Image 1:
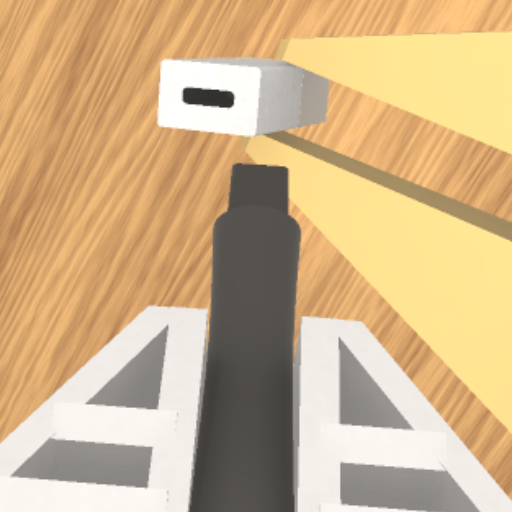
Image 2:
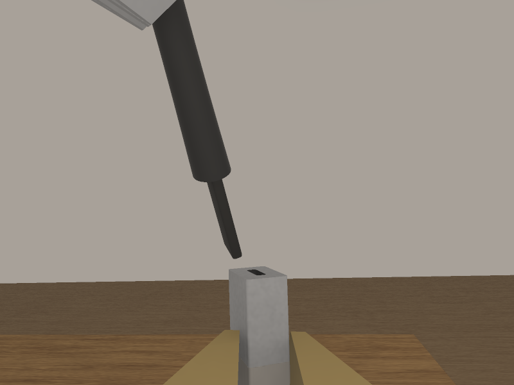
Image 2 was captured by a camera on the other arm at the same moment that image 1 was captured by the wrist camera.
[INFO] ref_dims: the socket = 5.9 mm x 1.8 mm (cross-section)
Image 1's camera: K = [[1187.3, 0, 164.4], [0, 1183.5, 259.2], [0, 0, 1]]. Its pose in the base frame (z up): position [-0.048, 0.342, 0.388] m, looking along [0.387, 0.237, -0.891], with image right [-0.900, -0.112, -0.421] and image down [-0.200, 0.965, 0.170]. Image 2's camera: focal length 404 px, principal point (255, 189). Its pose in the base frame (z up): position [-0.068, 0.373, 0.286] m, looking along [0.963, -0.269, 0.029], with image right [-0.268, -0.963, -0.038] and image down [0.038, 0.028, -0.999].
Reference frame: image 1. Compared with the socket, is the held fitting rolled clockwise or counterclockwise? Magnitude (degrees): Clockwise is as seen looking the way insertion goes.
clockwise, 3 deg

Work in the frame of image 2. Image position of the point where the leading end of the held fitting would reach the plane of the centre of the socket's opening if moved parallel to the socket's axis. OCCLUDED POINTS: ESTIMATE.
(234, 284)

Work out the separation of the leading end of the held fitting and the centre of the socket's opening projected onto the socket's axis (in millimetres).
5.1 mm

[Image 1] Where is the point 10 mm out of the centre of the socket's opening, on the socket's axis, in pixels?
(167, 101)

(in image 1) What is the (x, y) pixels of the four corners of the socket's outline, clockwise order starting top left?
(182, 86), (234, 91), (233, 108), (181, 103)

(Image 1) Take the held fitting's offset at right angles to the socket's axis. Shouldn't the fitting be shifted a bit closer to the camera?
No

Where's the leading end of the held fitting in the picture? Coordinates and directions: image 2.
(233, 249)

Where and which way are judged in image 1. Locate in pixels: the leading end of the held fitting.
(260, 171)

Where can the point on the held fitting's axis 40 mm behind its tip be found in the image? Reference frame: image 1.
(246, 418)

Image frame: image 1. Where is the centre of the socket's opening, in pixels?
(207, 97)

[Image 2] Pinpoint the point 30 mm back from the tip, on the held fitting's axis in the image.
(175, 38)

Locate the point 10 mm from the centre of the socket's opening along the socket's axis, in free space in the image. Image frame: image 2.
(254, 214)

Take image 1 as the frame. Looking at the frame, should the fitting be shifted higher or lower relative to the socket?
Higher

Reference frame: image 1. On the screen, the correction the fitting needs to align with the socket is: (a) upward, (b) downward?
(a) upward

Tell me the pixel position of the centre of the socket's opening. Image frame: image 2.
(256, 272)

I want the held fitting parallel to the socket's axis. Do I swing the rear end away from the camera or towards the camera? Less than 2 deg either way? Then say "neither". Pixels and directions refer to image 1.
away

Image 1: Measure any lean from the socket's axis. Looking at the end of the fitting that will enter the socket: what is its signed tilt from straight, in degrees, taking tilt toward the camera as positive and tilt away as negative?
-15°

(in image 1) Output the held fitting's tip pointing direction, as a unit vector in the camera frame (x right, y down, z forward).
[0.09, -0.49, 0.87]

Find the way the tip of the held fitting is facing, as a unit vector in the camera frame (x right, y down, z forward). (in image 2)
[0.21, 0.90, 0.39]

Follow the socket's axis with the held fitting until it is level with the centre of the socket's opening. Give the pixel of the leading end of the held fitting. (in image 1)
(277, 166)

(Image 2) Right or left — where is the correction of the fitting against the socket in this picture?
Right

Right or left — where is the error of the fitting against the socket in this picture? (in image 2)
Left
